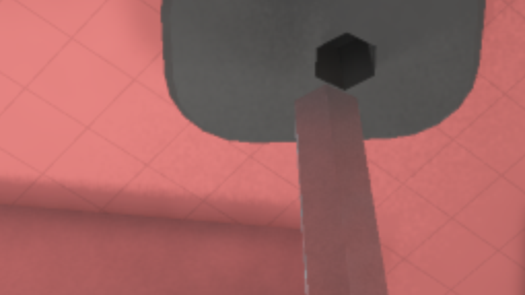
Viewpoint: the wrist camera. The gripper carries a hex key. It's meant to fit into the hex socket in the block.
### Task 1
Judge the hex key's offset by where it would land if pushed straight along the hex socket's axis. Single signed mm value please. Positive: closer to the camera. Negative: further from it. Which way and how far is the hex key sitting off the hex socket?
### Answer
0.8

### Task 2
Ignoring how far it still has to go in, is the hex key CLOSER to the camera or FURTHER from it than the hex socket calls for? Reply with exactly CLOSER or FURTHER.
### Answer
CLOSER

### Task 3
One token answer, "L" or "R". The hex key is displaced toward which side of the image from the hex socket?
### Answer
L

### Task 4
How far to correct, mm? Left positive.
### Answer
-3.6 mm

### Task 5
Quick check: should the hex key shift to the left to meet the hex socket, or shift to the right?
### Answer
It should shift to the right.
